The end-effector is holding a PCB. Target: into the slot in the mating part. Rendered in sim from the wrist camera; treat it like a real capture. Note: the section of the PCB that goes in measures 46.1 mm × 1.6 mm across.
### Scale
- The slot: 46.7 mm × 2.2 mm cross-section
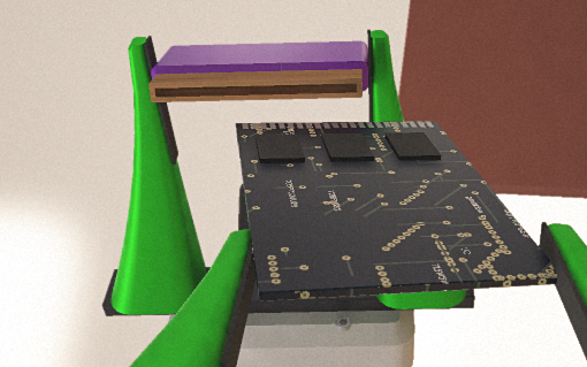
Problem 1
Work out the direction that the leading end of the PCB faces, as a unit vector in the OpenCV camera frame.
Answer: [-0.19, -0.47, 0.86]

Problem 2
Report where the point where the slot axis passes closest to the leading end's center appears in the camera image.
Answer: [252, 98]

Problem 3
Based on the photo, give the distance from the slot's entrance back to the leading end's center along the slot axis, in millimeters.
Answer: 5.8

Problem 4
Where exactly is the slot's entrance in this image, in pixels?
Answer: [255, 90]

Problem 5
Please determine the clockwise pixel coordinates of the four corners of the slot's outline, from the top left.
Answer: [154, 88], [356, 83], [357, 92], [155, 97]

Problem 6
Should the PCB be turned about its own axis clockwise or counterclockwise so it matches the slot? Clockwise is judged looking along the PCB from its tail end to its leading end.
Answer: Counterclockwise

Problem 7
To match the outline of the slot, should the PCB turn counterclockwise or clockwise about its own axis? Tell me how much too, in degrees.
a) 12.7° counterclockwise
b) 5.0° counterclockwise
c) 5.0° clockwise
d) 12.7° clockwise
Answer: b

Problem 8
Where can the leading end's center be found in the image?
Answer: [337, 125]

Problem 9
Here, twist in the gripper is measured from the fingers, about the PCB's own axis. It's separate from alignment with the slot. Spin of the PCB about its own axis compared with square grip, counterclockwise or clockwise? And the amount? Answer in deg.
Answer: 4.9° clockwise

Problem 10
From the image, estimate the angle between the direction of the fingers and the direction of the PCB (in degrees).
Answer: 11.1

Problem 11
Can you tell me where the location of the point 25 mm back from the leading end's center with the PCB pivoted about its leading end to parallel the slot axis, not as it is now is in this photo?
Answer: [334, 170]

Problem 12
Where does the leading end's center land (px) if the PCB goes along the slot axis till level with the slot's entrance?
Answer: [338, 116]

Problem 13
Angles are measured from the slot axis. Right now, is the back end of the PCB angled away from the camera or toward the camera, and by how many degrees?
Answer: Toward the camera, 3.1 degrees

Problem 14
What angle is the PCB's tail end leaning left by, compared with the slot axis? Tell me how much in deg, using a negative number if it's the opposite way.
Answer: -10.7

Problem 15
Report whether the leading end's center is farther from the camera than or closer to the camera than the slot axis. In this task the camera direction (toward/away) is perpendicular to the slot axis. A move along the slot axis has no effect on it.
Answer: Farther

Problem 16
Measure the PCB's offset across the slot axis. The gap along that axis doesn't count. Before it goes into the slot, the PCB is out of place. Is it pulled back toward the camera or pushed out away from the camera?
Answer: Pushed out
